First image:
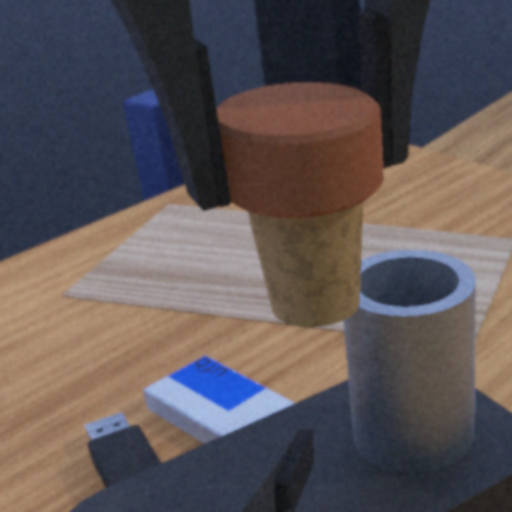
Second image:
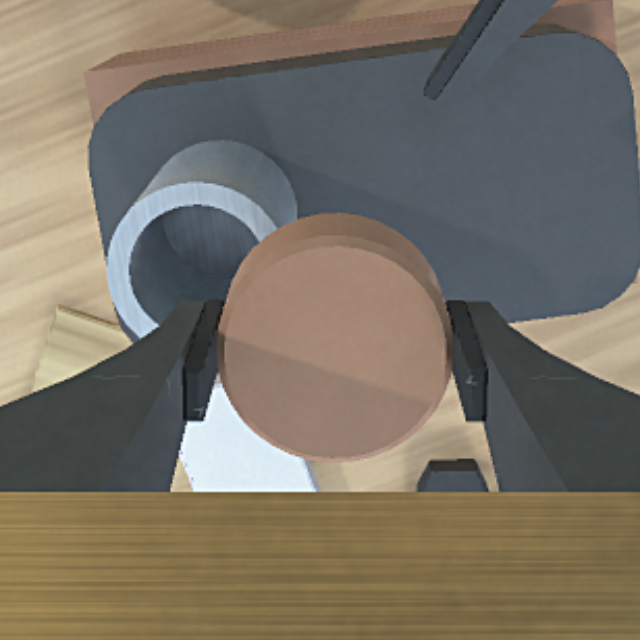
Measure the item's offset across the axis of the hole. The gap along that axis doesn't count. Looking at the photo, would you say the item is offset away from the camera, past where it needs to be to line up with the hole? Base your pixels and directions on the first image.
No

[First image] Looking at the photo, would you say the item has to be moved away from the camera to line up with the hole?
Yes

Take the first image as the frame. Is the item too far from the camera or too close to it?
Too close to the camera, by 9 mm.

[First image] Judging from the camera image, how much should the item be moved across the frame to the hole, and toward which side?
17 mm toward the right

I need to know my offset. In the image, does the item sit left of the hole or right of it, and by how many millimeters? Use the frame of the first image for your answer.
Left of it, 17 mm

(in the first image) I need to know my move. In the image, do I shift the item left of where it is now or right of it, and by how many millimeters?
Right of it, 17 mm
